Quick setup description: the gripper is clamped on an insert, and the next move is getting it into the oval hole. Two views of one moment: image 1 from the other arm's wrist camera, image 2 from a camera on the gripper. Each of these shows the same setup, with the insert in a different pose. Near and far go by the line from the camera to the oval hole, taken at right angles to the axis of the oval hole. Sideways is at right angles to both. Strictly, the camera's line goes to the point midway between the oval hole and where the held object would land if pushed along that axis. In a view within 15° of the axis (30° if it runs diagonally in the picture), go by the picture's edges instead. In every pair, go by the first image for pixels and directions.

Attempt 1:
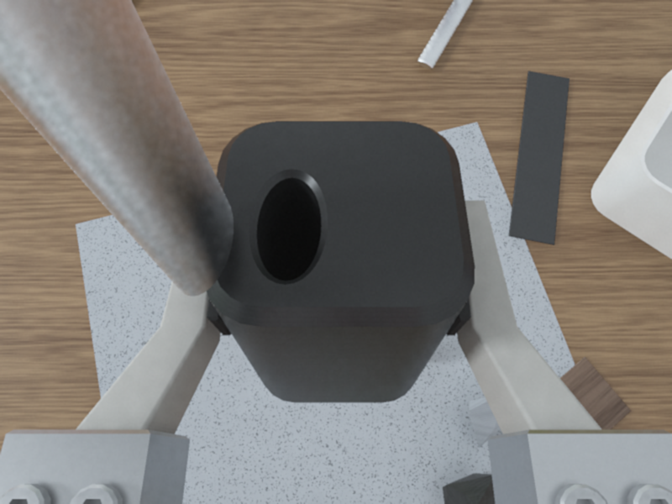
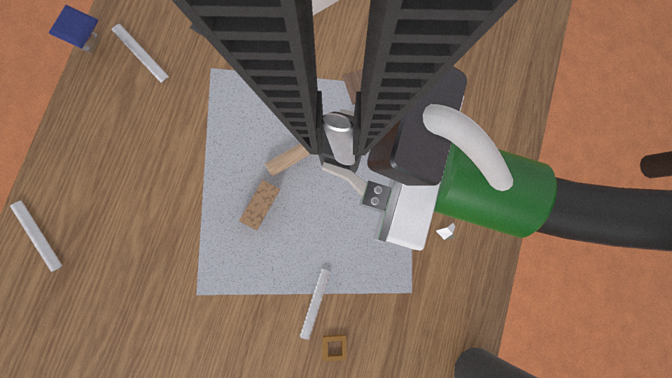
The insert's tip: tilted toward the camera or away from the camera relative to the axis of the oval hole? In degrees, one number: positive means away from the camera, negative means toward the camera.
-2
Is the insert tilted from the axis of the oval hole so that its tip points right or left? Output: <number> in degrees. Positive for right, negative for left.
3
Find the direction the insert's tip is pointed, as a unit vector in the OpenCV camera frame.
[0.07, 0.48, 0.87]

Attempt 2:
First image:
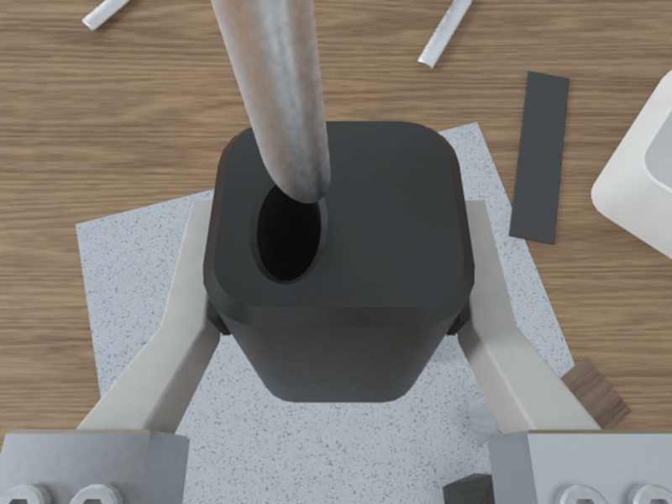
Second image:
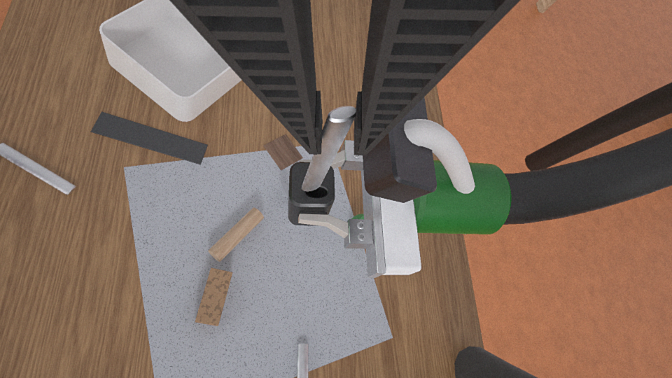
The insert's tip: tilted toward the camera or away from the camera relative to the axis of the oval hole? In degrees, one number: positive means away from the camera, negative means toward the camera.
3
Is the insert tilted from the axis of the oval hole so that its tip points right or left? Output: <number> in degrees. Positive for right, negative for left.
3
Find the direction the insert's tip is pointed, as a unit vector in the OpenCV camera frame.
[0.04, 0.41, 0.91]

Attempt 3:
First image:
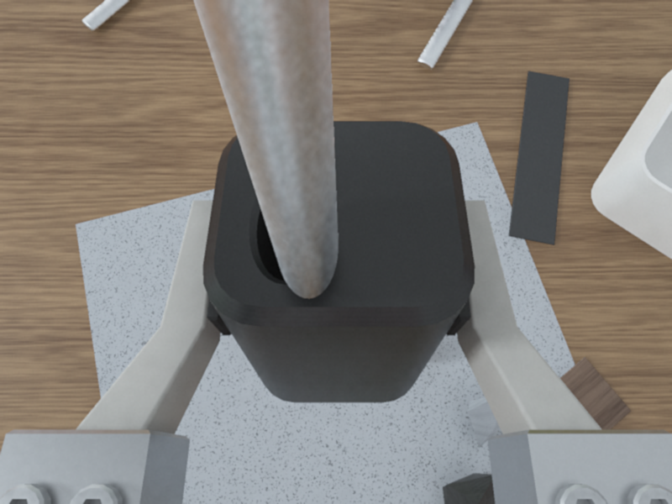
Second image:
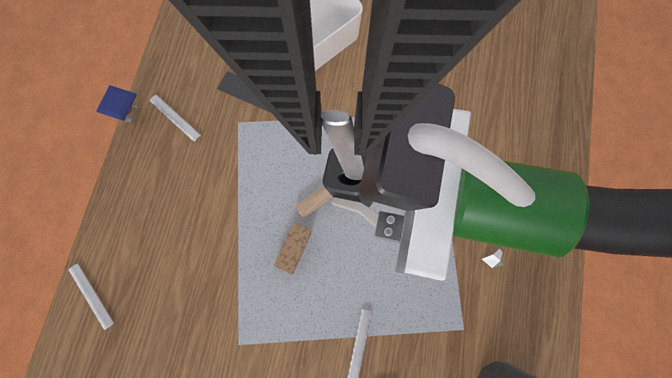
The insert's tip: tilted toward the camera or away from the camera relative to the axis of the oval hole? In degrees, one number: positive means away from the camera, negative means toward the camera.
2
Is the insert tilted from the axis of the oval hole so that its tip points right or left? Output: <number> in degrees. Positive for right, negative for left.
1
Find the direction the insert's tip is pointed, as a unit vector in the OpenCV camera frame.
[0.02, 0.43, 0.90]

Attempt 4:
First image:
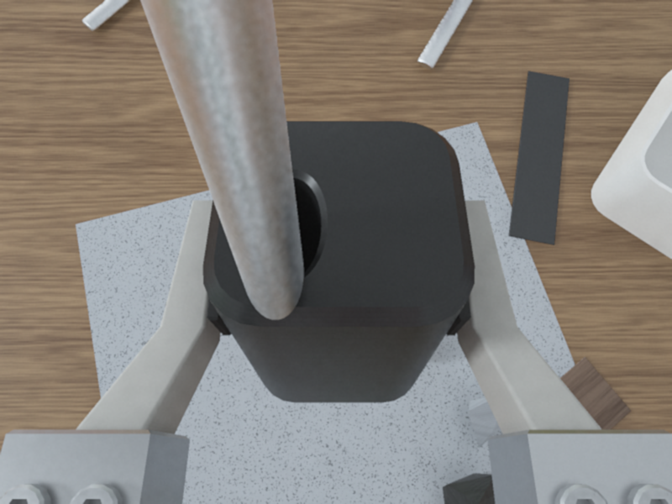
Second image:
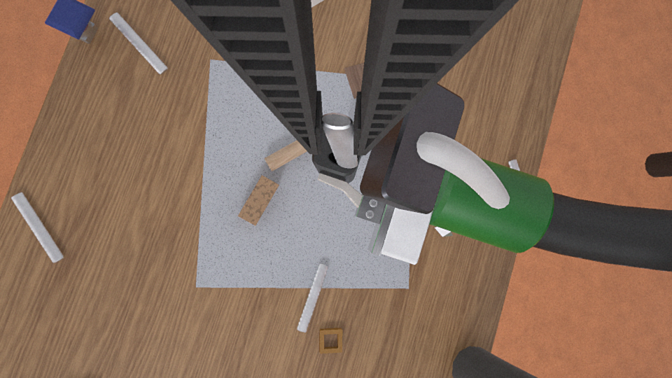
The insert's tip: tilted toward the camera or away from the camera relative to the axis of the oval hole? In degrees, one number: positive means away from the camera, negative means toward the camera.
-3
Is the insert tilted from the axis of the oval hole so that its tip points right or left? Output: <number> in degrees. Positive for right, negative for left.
-1
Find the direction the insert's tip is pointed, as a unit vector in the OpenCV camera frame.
[-0.01, 0.52, 0.86]
